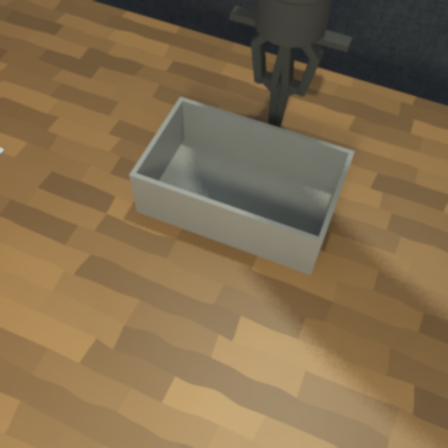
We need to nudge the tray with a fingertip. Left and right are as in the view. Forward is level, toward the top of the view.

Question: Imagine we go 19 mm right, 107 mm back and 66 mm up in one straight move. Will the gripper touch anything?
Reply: Yes
